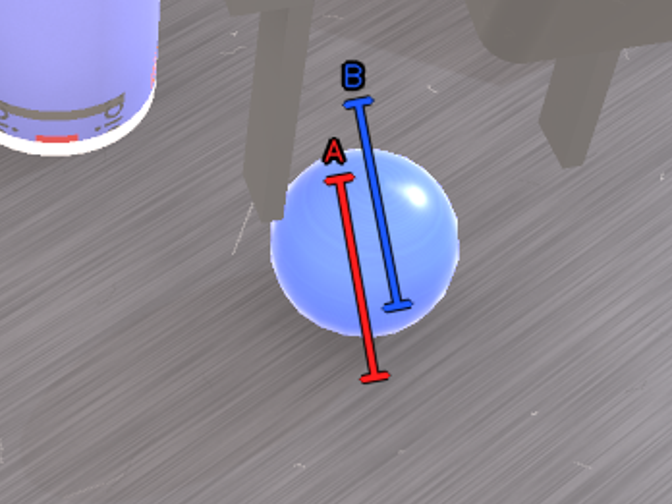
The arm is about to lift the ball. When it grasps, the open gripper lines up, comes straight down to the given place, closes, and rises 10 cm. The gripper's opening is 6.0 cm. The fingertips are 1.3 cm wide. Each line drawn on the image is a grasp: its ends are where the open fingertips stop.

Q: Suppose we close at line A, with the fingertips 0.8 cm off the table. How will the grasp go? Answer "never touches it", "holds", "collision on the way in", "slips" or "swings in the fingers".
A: holds
